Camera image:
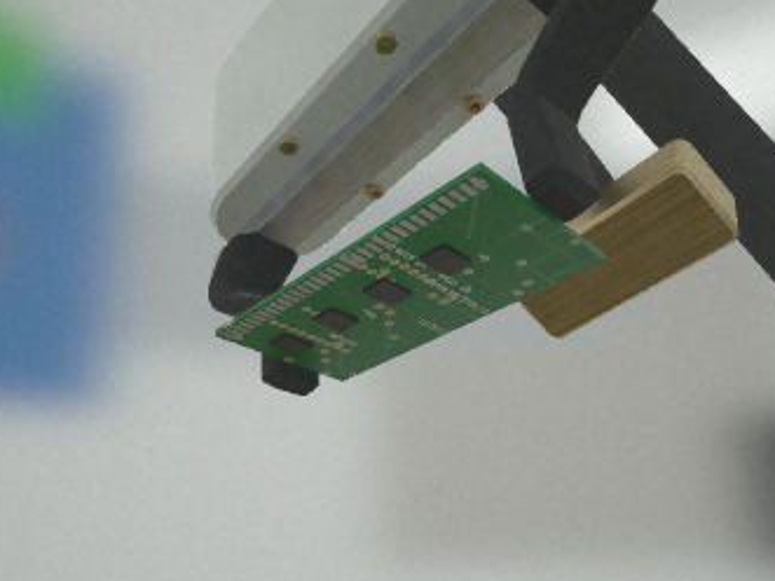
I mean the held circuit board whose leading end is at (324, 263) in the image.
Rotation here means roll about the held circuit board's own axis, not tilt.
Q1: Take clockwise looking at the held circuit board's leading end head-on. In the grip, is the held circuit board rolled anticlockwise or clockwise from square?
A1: Clockwise

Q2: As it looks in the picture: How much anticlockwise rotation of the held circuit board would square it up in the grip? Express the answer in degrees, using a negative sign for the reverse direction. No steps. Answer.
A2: +5
